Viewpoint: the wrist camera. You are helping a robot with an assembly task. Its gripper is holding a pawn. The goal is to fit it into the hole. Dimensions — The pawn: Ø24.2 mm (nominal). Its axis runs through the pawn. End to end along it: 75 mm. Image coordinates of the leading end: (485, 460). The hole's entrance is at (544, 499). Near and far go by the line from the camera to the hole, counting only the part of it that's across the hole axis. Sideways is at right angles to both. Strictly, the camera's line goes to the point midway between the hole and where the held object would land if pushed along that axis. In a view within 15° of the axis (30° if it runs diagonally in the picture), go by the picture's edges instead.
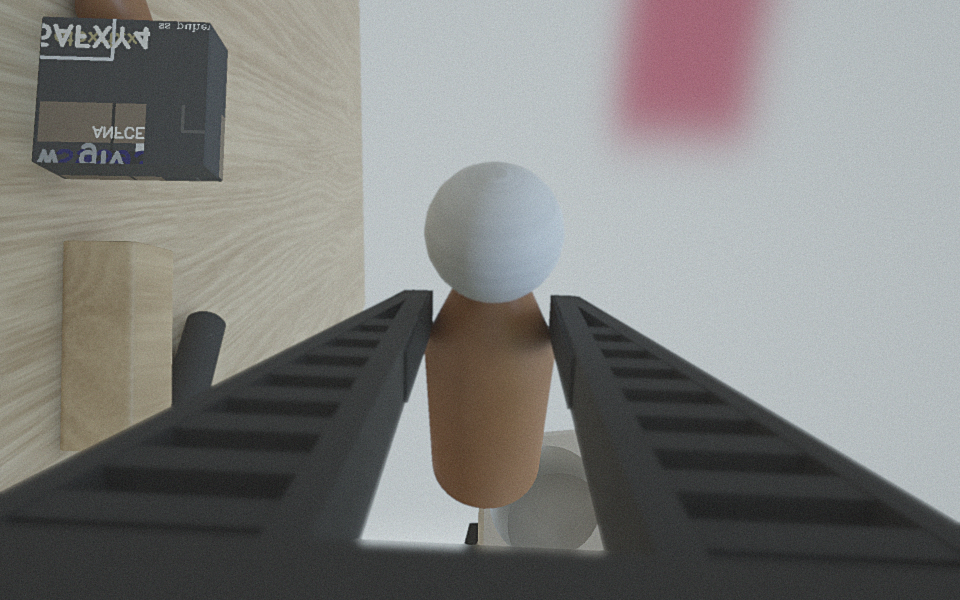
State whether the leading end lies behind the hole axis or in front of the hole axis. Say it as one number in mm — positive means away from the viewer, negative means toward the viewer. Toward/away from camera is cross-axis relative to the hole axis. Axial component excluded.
4.5
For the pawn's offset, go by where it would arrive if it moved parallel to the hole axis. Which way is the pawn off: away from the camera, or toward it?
away
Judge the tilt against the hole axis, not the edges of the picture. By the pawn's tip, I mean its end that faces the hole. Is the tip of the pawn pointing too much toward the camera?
Yes
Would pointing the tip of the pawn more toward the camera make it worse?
Yes
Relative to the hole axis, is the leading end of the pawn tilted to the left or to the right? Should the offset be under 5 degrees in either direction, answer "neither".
Left
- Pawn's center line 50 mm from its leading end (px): (491, 300)
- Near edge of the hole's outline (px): (576, 549)
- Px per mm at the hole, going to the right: 3.8
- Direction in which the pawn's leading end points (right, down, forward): [-0.01, 0.72, 0.69]
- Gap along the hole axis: 29.5 mm
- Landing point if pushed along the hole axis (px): (512, 500)
